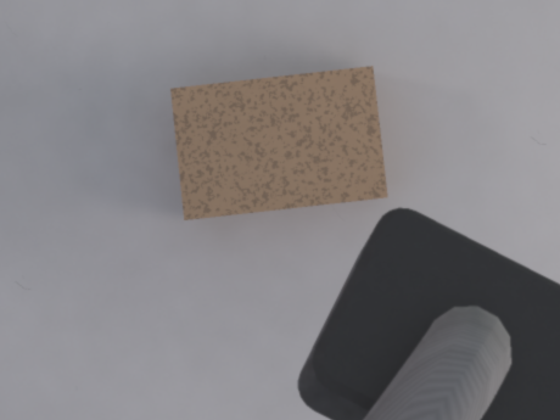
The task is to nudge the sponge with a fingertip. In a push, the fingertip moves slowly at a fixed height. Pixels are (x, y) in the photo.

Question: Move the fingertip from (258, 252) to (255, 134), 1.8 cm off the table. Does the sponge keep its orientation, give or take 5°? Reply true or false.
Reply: false
